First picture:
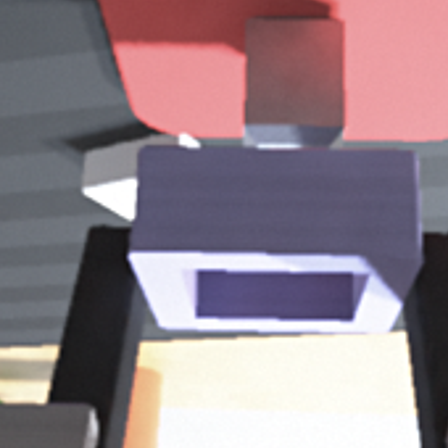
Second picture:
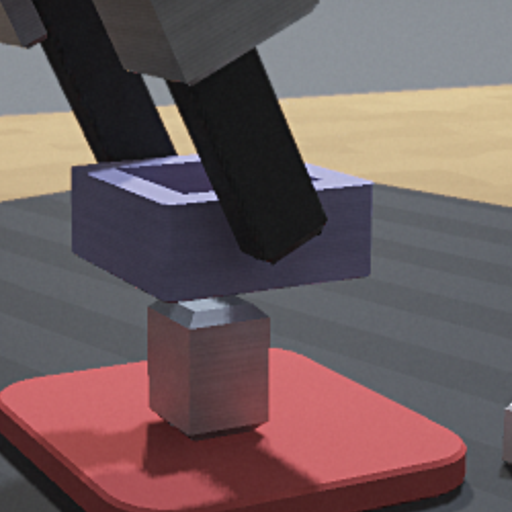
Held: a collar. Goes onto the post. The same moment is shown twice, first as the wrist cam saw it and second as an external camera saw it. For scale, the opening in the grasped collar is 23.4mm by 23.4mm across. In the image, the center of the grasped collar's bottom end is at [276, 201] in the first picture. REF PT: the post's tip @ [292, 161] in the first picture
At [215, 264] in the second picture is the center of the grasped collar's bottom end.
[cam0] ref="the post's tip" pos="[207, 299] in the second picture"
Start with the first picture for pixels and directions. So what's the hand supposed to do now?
It's lined up and straight, so slide it straight on.
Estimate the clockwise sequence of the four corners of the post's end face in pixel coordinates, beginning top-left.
[256, 144], [330, 145], [326, 176], [257, 175]
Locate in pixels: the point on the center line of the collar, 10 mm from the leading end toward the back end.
[275, 269]
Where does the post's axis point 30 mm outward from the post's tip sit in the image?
[290, 368]
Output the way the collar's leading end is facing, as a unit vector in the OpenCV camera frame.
[0.02, -0.94, 0.35]
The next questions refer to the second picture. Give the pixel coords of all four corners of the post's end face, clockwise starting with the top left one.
[164, 295], [220, 288], [252, 303], [194, 311]
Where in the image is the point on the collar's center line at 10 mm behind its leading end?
[216, 200]
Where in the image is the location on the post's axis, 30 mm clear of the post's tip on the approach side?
[208, 109]
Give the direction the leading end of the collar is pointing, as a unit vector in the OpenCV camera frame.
[0.01, 0.98, 0.22]
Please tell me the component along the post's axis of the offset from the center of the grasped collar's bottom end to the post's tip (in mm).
6.2 mm
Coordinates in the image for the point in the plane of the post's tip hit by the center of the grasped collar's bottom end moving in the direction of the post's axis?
[215, 302]
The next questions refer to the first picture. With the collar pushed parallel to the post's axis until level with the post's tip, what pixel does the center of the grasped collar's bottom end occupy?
[277, 161]
